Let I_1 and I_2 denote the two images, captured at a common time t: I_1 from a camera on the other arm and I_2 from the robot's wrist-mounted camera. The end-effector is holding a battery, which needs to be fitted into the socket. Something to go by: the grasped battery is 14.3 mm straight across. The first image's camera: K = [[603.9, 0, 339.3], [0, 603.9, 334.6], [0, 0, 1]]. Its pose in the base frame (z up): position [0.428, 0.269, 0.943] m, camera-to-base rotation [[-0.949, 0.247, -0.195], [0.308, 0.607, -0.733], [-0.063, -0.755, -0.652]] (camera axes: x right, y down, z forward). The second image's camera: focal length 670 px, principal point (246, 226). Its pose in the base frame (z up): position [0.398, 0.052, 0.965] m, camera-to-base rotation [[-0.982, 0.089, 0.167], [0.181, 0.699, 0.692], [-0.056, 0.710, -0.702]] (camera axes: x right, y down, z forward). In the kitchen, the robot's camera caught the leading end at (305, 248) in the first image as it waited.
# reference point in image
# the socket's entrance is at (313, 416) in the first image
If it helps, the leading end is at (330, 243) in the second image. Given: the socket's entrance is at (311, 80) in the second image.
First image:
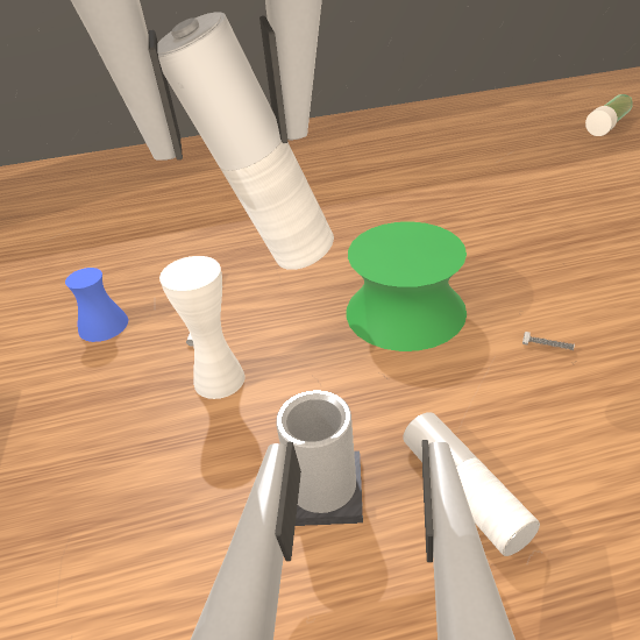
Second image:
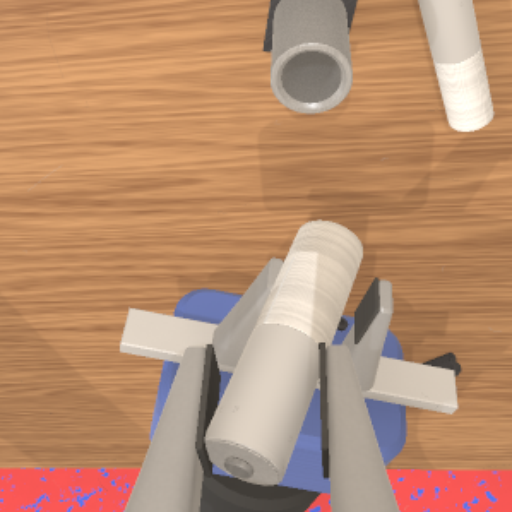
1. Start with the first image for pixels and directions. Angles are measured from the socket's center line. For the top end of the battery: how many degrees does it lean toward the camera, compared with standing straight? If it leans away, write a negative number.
+3.1°

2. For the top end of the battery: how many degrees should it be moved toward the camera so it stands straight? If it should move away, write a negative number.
-3.1°

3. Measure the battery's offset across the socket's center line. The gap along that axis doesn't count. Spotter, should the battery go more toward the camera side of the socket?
No

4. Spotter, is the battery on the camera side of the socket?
Yes

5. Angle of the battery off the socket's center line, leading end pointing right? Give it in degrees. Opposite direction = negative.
18.3

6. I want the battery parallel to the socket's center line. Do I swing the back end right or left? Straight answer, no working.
Right
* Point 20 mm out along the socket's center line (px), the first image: (306, 367)
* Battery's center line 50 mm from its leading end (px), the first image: (187, 32)
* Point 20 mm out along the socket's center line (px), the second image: (312, 125)
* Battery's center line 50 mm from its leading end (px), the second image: (240, 464)
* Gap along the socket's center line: 0.0582 m
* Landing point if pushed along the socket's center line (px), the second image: (323, 86)
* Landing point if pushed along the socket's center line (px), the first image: (325, 419)
